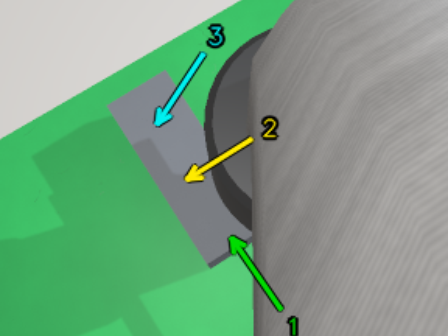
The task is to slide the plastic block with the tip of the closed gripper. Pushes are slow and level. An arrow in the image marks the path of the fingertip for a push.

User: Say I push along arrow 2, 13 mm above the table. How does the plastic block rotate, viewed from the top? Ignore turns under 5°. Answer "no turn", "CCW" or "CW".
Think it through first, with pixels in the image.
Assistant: The push goes from (250, 139) to (187, 178).
In the image, it goes mostly left.
The center of mass is at (189, 174).
The push's line passes through the center of mass.
Pushing left, through the center of mass, slides it with almost no turn.
Answer: no turn
